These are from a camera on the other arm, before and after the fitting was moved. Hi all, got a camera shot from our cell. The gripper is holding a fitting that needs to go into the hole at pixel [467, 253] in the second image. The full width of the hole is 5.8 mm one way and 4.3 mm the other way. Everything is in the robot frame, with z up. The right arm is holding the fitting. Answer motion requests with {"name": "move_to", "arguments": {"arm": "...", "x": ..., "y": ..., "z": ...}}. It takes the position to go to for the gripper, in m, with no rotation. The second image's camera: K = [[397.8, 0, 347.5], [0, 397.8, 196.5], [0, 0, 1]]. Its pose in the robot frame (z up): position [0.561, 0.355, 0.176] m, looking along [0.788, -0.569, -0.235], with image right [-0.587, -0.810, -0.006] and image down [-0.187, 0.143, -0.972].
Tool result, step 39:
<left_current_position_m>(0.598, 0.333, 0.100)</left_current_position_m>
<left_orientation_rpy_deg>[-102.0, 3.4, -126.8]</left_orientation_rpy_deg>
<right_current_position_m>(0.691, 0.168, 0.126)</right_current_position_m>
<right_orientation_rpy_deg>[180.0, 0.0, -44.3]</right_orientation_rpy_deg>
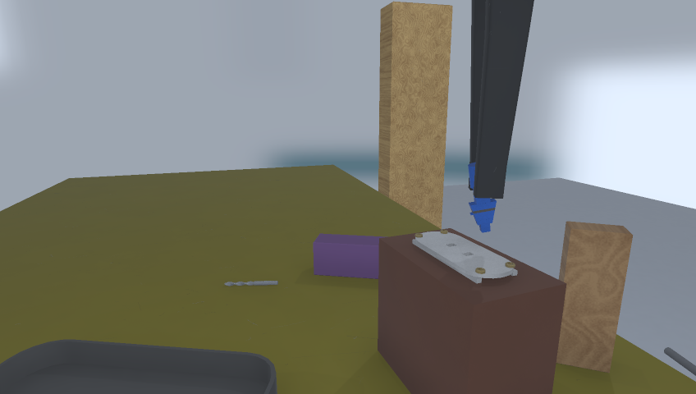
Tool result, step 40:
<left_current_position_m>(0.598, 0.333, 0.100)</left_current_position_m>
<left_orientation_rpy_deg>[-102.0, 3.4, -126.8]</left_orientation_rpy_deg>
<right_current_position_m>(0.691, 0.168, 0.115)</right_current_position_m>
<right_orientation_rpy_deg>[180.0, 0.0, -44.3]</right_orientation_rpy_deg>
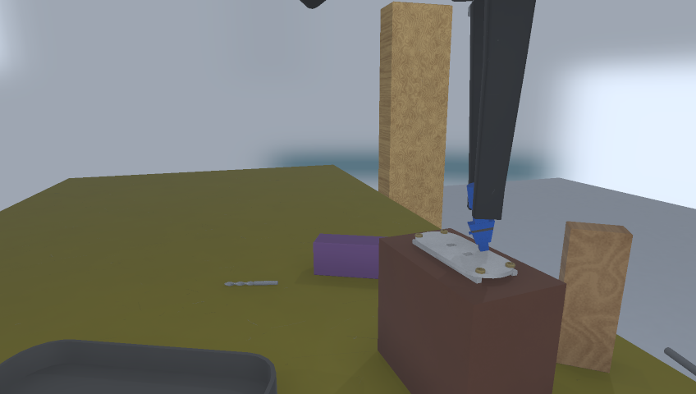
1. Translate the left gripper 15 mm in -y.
{"name": "move_to", "arguments": {"arm": "left", "x": 0.598, "y": 0.318, "z": 0.100}}
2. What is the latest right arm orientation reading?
[180.0, 0.0, -44.3]
